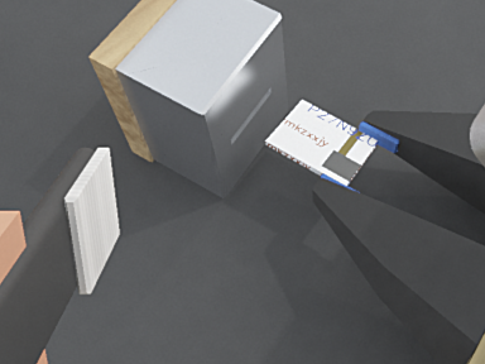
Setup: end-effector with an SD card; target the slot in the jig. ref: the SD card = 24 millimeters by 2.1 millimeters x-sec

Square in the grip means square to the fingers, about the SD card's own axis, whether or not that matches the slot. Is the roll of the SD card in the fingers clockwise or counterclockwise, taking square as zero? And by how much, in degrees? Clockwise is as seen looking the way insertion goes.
7° clockwise
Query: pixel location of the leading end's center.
[284, 121]
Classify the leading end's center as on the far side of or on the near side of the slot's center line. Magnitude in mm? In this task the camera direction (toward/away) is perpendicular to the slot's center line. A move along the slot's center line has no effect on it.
1.8 mm to the far side
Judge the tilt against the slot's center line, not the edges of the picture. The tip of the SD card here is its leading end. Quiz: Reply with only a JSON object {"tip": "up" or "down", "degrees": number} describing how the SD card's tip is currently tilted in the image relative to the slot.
{"tip": "up", "degrees": 2}
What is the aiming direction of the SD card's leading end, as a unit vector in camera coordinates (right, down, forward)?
[-0.85, -0.47, 0.23]
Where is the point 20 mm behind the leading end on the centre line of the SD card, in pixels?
[332, 148]
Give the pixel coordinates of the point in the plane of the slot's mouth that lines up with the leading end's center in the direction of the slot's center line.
[257, 107]
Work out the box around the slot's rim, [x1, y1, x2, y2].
[230, 87, 271, 144]
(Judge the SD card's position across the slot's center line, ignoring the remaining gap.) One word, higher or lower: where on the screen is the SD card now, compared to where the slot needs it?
higher
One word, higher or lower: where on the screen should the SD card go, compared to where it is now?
lower
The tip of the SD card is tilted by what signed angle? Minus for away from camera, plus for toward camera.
+2°
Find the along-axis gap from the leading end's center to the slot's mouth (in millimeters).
11.3
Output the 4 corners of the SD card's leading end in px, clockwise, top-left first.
[302, 99], [301, 103], [265, 144], [265, 140]
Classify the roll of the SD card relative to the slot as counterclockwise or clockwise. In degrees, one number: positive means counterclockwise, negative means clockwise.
-12
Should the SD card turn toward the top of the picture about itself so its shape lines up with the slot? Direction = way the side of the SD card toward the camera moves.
no
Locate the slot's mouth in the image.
[251, 115]
